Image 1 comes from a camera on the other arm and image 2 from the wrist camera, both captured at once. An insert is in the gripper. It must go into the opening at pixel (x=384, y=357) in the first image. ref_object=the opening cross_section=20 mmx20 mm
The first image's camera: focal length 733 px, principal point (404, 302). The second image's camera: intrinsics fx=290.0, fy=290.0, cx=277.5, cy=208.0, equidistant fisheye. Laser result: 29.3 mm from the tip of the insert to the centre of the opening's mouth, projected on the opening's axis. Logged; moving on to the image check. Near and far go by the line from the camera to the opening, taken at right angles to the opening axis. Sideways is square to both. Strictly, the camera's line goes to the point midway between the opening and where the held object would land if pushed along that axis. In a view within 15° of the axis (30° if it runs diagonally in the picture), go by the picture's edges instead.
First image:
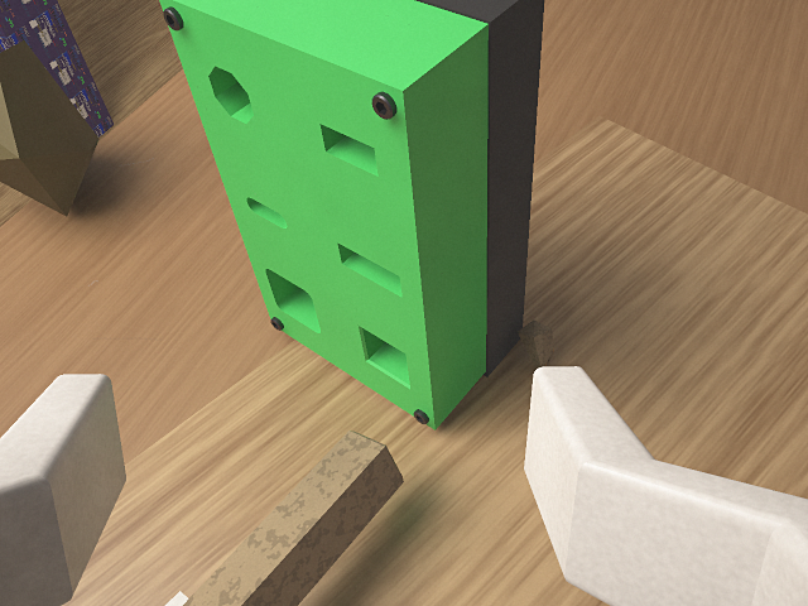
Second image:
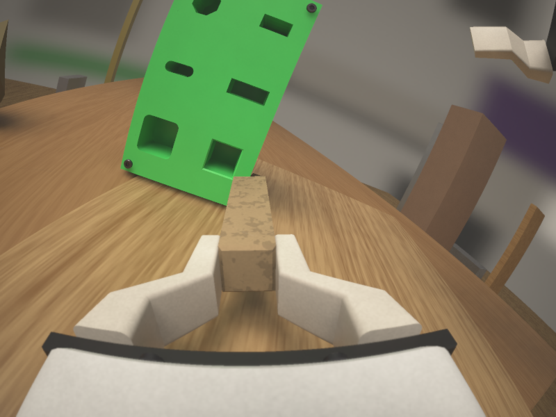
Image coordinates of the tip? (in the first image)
(378, 453)

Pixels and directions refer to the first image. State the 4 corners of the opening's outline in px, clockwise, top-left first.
(360, 327), (404, 354), (408, 387), (367, 360)

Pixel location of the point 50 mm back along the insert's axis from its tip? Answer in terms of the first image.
(271, 572)

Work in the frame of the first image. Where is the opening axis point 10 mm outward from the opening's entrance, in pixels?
(366, 376)

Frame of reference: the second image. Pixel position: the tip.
(249, 190)

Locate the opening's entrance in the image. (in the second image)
(222, 159)

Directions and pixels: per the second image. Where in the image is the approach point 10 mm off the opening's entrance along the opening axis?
(220, 163)

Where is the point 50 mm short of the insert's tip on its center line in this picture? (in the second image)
(248, 229)

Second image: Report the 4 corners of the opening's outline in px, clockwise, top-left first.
(213, 140), (242, 150), (231, 178), (203, 168)

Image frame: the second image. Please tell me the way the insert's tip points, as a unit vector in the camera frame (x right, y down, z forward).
[-0.08, -0.37, 0.93]

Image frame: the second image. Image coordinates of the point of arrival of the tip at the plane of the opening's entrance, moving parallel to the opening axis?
(250, 176)

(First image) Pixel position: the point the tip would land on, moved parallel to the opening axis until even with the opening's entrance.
(432, 393)

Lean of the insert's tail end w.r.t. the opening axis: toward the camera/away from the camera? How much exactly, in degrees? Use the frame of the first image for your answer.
toward, 1°

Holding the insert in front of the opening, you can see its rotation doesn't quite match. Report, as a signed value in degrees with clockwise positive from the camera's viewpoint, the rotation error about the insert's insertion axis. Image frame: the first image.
-21 degrees
